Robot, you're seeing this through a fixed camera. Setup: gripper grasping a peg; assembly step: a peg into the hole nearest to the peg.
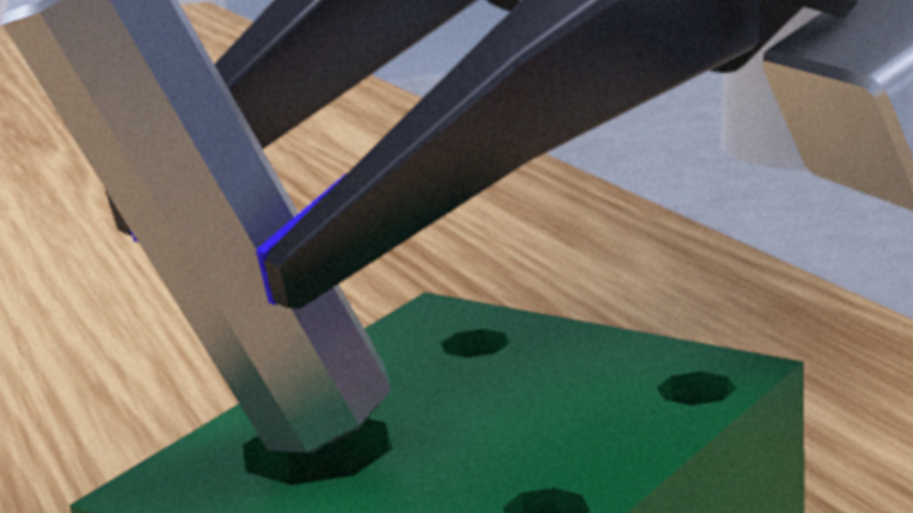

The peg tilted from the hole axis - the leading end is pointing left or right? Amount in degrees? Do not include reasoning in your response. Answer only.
20 degrees right

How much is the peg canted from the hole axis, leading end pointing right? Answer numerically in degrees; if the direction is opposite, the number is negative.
20

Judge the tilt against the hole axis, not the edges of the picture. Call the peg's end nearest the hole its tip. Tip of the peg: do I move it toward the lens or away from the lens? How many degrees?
Toward the lens, 2°
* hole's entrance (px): (316, 446)
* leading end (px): (329, 412)
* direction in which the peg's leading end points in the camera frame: [0.46, 0.78, 0.43]
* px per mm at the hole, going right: 5.7
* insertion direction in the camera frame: [0.13, 0.90, 0.42]
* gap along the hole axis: 6.6 mm
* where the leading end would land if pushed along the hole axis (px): (334, 445)
